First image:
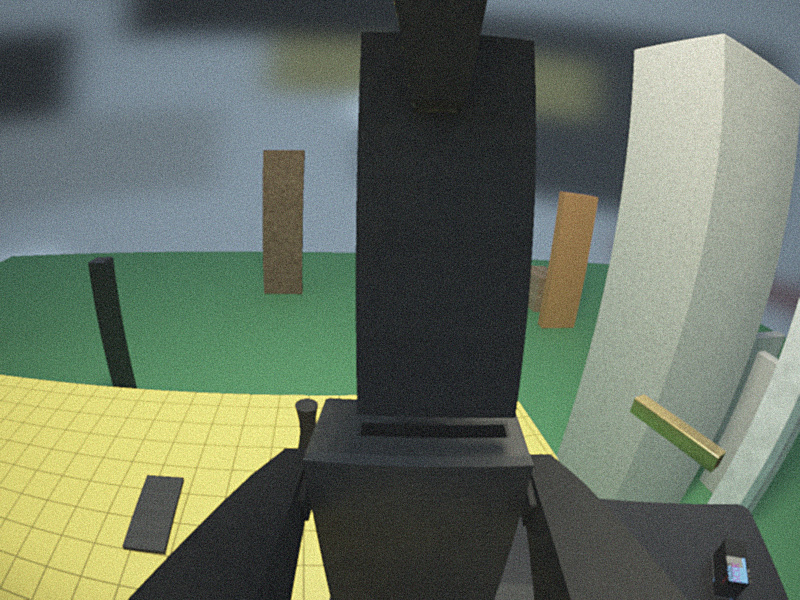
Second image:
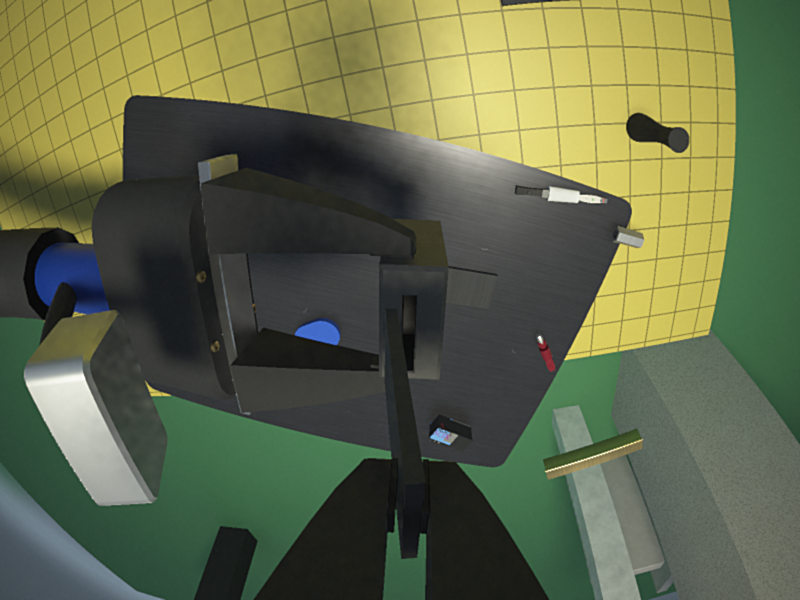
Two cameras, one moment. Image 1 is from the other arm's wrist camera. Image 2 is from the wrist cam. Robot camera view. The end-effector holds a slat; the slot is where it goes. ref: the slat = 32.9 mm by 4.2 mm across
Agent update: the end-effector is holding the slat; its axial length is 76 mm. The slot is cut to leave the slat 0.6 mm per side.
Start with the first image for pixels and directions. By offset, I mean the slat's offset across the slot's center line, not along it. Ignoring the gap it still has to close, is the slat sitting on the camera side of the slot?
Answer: Yes
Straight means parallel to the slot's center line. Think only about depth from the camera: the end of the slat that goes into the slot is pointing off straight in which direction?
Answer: Toward the camera
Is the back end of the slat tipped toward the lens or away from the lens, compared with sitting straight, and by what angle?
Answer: Away from the lens, 7°
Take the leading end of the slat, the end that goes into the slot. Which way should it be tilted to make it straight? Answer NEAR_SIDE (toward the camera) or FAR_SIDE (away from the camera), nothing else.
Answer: FAR_SIDE
